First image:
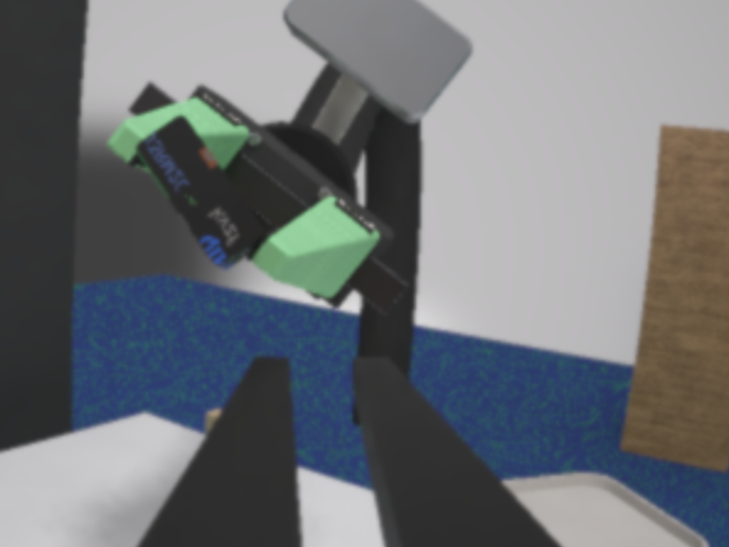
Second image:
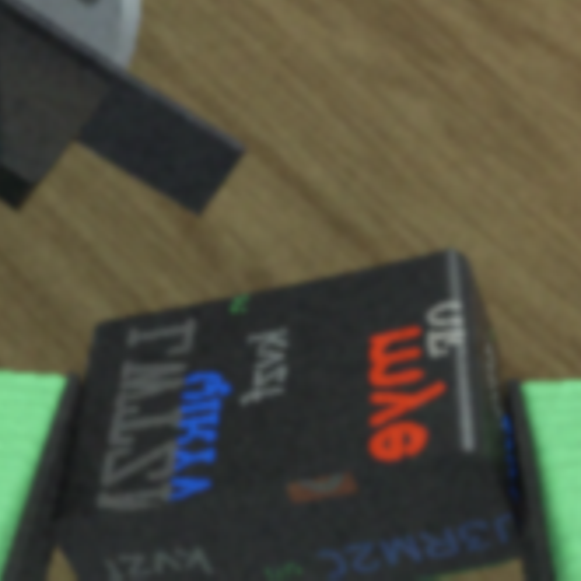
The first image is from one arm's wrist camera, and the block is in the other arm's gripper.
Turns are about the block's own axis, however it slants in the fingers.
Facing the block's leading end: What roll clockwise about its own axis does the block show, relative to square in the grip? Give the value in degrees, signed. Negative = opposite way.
17
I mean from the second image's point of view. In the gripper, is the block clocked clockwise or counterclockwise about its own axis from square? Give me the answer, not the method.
counterclockwise
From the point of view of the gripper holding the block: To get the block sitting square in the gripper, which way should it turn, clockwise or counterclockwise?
clockwise
